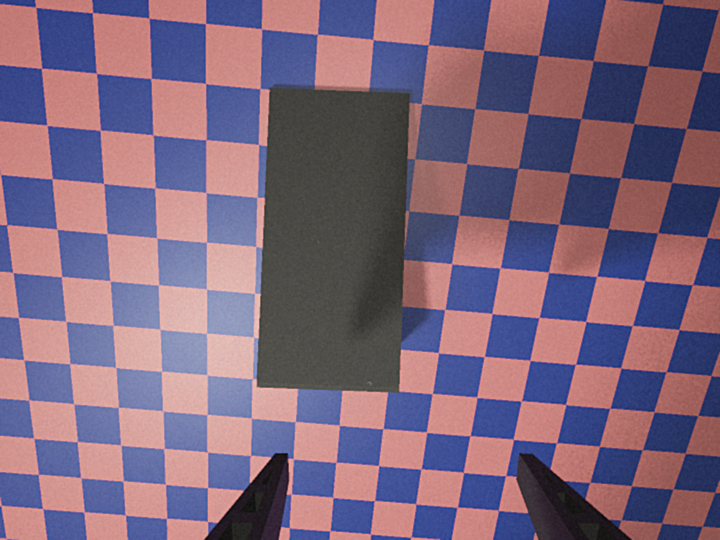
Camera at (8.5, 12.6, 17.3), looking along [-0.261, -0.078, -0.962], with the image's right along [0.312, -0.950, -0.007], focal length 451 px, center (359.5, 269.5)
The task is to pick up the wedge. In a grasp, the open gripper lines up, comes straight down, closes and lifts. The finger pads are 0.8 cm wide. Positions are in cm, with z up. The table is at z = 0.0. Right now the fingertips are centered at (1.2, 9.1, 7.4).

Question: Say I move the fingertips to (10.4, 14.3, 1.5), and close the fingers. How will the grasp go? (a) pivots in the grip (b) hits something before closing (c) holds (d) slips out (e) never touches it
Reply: e

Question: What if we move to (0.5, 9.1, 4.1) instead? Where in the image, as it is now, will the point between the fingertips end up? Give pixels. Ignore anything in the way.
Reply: (388, 414)

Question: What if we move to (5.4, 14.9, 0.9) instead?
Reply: (275, 208)

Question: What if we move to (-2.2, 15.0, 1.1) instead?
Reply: (223, 386)

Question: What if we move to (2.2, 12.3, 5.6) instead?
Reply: (304, 365)

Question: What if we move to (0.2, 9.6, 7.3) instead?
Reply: (372, 489)

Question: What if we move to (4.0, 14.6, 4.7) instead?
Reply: (251, 275)
